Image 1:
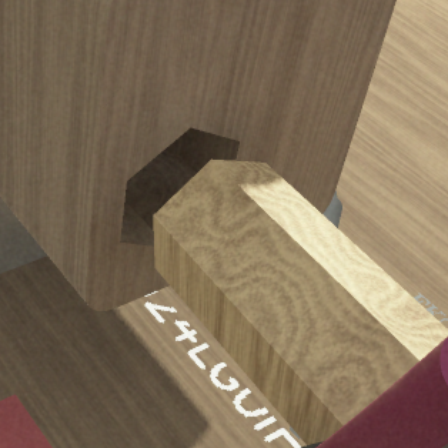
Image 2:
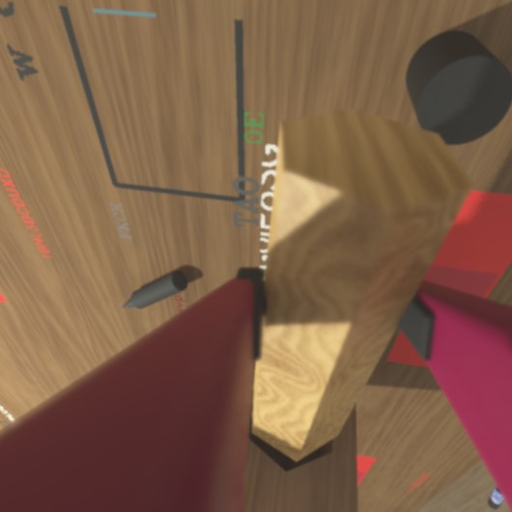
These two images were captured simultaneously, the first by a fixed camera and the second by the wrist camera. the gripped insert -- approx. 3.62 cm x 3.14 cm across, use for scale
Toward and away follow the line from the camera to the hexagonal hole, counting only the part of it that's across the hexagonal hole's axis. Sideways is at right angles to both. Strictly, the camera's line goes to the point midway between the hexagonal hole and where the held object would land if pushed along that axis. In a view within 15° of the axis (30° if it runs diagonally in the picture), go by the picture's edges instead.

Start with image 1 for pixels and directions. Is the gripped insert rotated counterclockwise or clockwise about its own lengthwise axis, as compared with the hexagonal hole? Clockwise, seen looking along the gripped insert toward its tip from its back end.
counterclockwise
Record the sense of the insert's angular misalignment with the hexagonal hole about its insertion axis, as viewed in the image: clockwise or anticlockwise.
anticlockwise
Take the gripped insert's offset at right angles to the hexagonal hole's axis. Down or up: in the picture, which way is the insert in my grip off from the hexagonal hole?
up
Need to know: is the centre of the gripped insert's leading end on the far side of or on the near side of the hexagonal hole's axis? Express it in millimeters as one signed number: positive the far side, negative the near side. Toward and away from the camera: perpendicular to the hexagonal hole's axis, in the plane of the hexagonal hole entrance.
-0.9
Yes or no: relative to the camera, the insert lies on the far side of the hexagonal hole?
No
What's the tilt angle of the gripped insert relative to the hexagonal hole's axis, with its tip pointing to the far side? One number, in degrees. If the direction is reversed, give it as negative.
1
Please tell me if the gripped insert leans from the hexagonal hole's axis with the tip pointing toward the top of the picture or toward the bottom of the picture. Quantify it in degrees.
1° up
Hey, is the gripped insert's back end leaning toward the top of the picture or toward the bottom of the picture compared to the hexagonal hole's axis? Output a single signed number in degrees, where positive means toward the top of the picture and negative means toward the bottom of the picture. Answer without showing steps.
-1
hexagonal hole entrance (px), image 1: (180, 191)
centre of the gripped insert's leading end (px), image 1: (209, 215)
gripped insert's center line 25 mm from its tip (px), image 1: (273, 282)
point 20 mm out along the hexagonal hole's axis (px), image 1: (229, 240)
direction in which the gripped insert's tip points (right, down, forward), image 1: [-0.48, -0.63, 0.60]
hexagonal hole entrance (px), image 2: (291, 418)
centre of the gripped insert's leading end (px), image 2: (294, 409)
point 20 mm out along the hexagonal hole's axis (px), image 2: (296, 396)
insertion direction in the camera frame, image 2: [-0.05, 0.73, 0.68]
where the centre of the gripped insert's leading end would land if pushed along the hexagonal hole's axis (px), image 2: (291, 421)
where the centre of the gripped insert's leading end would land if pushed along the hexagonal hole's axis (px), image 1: (180, 187)
